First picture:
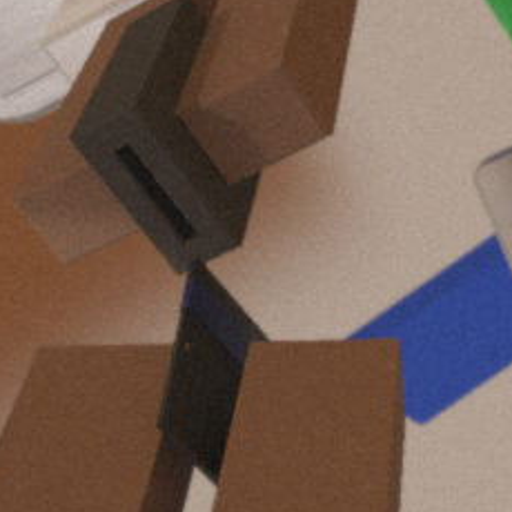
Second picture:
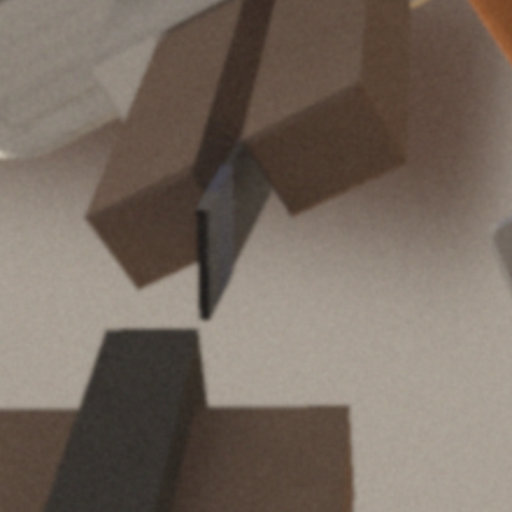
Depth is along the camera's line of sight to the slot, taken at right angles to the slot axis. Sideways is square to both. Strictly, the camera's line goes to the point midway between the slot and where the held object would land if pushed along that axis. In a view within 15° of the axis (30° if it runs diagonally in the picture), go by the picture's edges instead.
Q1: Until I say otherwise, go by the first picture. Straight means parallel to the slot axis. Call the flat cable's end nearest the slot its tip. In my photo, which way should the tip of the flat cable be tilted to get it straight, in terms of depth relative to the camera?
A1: Toward the camera

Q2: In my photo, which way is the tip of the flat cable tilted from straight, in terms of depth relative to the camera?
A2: Away from the camera

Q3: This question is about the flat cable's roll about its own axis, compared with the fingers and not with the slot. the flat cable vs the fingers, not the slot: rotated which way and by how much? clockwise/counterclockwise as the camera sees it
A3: counterclockwise, 31.2°

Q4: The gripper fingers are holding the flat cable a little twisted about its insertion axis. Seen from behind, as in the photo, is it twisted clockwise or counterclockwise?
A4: Counterclockwise

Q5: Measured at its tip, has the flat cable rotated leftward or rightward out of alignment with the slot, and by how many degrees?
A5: Leftward, 2.3°

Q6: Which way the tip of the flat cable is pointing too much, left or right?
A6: It points too much to the left.

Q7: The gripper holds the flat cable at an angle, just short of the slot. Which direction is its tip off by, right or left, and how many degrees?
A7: Left, 2.3 degrees

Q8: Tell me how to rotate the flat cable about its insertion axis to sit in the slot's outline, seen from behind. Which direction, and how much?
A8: Clockwise, 4.3 degrees

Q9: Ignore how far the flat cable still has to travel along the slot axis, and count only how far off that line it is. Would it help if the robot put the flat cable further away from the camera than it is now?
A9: No

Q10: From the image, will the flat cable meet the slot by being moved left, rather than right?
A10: Yes
